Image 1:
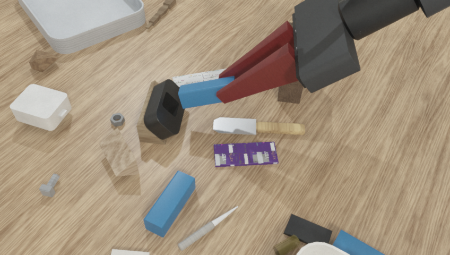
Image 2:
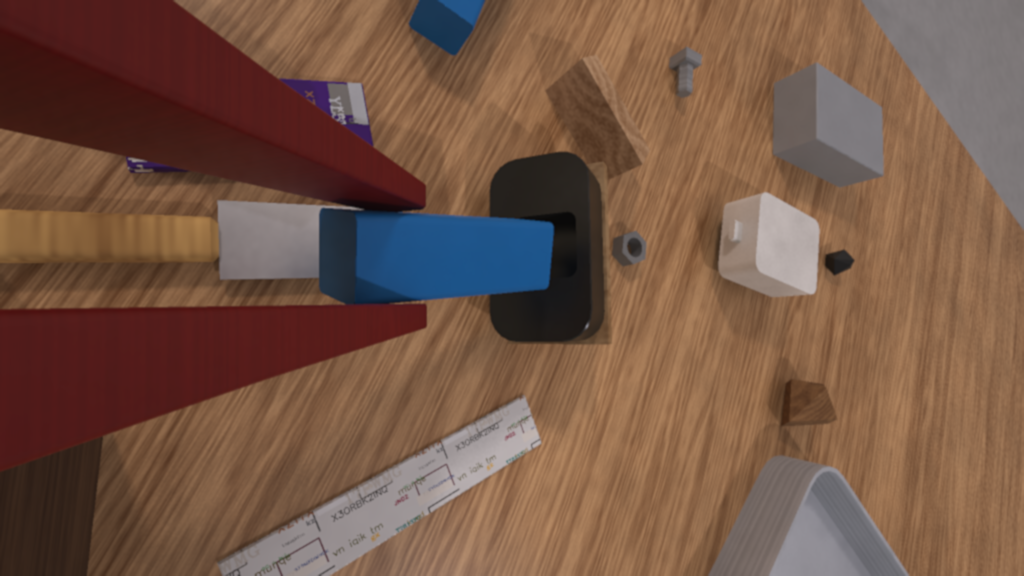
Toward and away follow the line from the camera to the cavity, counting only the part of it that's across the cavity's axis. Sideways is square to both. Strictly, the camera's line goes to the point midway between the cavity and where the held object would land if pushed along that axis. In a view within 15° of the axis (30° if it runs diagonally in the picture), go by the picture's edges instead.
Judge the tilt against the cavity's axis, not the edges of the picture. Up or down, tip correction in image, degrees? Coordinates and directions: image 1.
Down 15°
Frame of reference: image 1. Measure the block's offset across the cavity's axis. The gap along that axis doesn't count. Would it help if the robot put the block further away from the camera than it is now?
No
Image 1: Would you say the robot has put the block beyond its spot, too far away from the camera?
Yes
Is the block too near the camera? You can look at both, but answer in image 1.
No
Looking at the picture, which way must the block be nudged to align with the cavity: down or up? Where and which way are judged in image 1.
Down
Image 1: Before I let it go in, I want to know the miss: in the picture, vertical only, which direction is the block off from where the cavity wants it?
Up
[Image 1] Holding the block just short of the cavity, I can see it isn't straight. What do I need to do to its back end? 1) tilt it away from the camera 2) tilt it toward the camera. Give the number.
2
